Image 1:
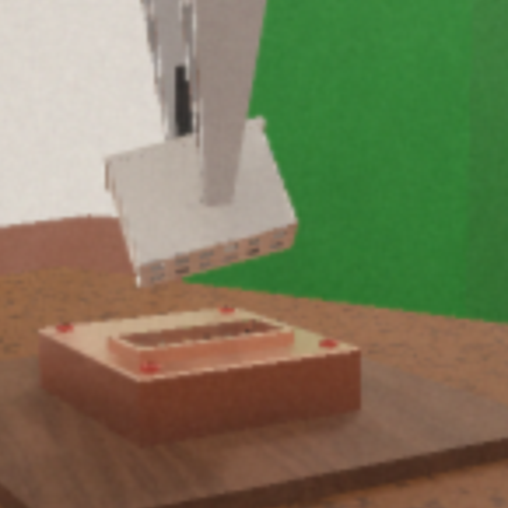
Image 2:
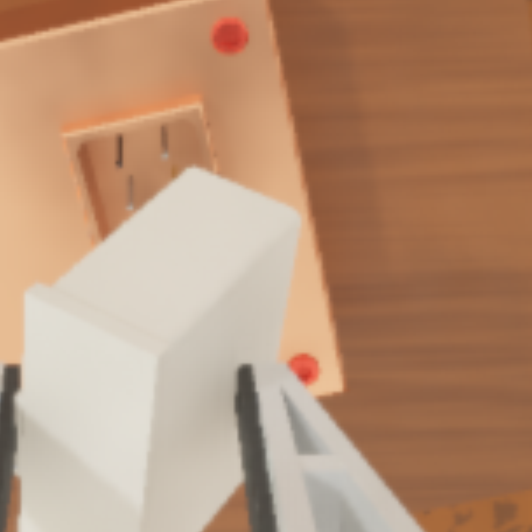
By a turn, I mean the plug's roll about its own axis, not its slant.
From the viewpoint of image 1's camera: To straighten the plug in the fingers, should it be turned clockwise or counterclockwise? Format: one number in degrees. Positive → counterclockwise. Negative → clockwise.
-4

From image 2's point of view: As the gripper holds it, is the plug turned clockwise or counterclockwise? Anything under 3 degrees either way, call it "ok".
Clockwise
